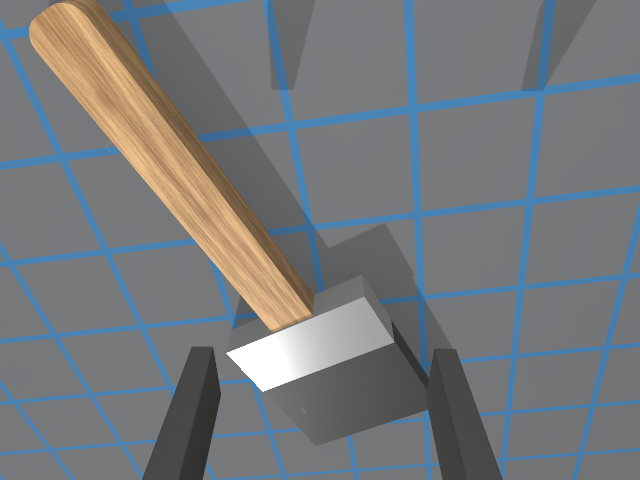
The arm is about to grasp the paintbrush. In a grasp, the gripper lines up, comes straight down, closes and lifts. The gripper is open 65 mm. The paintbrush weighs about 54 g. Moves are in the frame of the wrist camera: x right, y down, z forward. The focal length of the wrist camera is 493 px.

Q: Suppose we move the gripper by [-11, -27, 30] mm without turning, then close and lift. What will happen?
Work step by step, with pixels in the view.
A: Open fingertips: [204, 276] and [381, 277]
Their height above the table: 6 mm
Way in: clear.
The fingers overlap it by 7 mm from their tips.
Width at the pads: 56 mm
Once gripped, the pads press on it head-on.
Weight: about 54 g
Center of mass: [292, 312], 15 mm horizontally from the middle of where it's gripped
The pads can hold that.
Answer: It's held firmly, and lifts cleanly.

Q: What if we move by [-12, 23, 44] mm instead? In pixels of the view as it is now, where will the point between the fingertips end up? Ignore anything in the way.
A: [291, 399]

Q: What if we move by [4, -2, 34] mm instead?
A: [332, 344]
